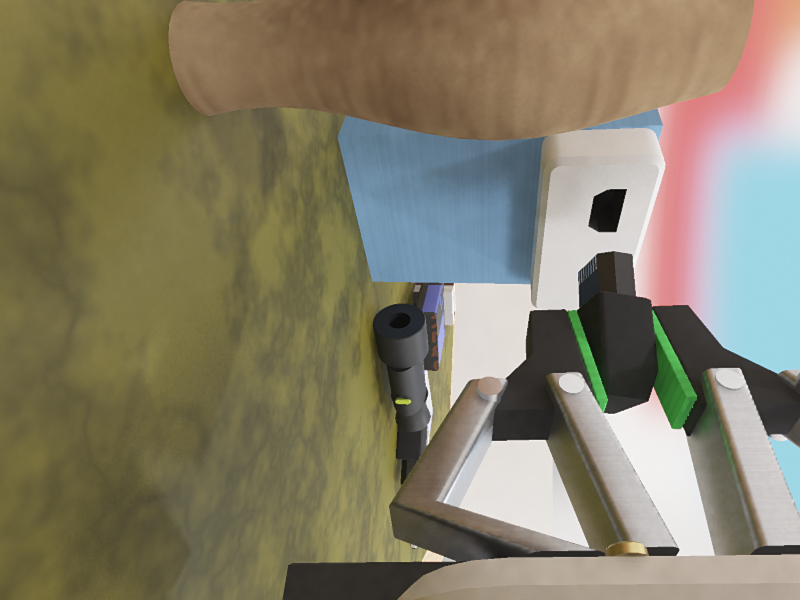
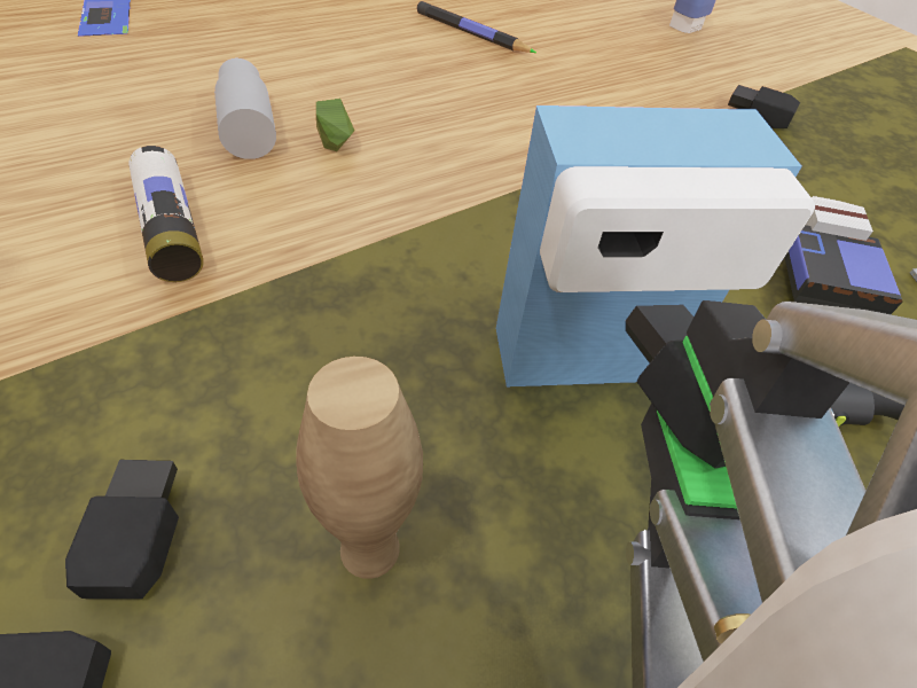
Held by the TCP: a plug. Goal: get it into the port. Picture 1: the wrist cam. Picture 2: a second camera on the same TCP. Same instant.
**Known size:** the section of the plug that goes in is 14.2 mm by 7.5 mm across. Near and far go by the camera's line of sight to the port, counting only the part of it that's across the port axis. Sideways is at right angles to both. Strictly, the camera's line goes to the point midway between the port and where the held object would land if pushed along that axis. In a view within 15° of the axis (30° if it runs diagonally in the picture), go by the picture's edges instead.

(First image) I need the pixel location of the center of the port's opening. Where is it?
(606, 211)

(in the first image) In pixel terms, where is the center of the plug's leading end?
(601, 264)

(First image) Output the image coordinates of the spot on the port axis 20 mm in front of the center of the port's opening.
(615, 265)

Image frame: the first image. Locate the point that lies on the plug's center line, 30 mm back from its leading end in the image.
(609, 386)

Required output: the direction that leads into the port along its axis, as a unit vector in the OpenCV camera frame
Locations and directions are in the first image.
[0.14, -0.75, 0.64]

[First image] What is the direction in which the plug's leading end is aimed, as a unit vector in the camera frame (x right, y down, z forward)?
[0.10, -0.91, 0.40]

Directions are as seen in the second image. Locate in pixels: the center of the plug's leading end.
(650, 316)

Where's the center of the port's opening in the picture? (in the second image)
(628, 244)

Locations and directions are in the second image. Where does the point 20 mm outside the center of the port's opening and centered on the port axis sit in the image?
(655, 307)

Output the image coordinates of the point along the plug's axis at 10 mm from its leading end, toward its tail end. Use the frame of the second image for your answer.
(677, 351)

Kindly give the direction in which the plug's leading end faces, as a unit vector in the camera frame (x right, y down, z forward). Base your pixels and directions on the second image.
[-0.37, -0.73, 0.57]

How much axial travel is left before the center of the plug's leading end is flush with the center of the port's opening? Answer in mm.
20 mm

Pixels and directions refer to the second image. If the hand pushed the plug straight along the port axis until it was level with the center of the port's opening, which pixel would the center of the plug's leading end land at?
(624, 254)

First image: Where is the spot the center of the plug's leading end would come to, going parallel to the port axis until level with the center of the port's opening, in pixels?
(593, 211)

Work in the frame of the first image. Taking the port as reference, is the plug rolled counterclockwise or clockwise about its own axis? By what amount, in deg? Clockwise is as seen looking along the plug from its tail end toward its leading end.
clockwise, 17 degrees

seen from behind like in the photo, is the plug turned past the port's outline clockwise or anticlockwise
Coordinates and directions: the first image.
clockwise

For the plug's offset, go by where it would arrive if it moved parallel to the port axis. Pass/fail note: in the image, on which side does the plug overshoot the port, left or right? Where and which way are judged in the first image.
Left

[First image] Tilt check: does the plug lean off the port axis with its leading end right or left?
right

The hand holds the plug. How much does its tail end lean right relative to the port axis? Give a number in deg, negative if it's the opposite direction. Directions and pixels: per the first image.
-5

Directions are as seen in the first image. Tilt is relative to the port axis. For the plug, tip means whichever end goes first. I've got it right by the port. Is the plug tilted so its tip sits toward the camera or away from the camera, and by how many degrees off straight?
Tip toward the camera, 16°

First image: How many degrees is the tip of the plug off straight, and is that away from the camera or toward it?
16°, toward the camera
